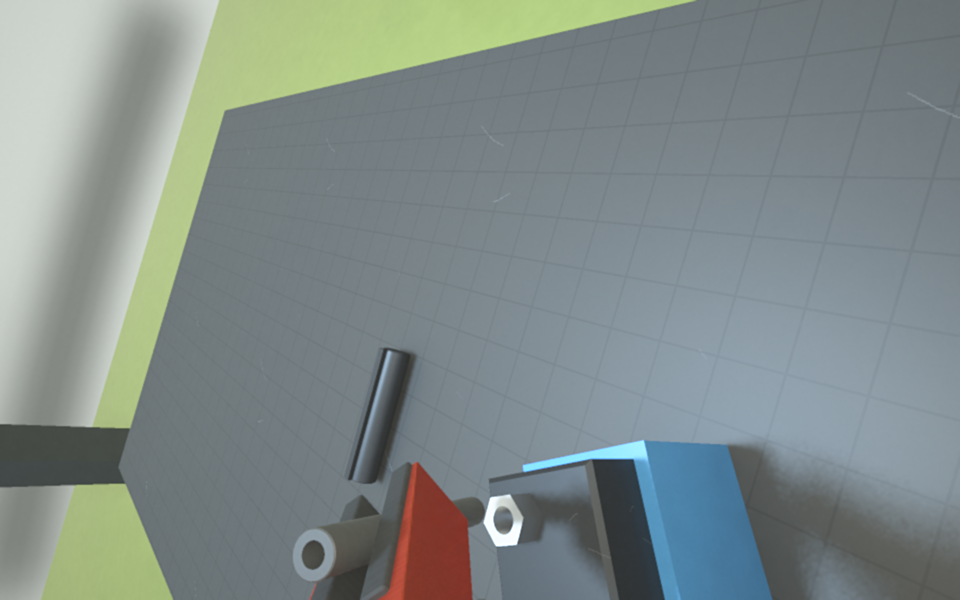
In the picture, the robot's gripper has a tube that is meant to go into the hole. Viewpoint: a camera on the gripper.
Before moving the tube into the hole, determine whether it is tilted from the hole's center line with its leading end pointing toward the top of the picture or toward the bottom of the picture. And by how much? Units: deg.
up, 3°
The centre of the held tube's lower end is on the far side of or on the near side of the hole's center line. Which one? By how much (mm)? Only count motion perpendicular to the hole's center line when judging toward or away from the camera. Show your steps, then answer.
Leading end at (471, 511), hole at (503, 520)
Gap along the axis ≈ 12.4 mm
Pushed straight in, it lands at (497, 508)
Its miss has a component of 4.2 px to the far side
Scale that way ≈ 2.23 px/mm
Offset = 4.2 / 2.23 = 1.9 mm
Answer: far side, 1.9 mm
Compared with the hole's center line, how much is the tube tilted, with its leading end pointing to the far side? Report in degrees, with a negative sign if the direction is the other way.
25
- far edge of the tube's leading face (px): (459, 513)
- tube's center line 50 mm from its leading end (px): (400, 530)
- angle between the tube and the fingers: 35°
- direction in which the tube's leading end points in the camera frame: [0.31, 0.27, 0.91]
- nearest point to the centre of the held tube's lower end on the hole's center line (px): (477, 523)
